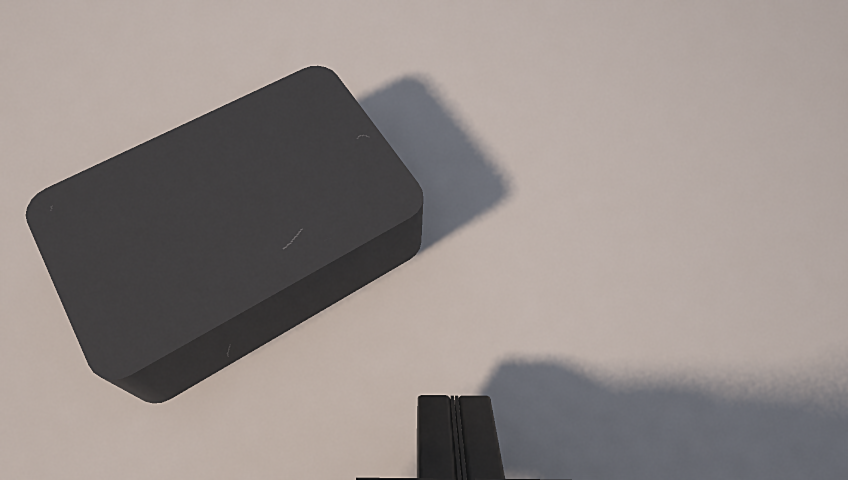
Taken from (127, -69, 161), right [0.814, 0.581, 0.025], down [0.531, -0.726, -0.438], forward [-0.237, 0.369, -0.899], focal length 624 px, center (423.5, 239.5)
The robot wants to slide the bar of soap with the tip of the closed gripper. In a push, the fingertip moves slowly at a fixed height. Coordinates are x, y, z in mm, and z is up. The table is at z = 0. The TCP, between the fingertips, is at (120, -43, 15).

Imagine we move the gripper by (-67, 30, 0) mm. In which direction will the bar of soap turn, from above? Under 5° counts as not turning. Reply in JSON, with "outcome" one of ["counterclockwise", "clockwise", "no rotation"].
{"outcome": "counterclockwise"}
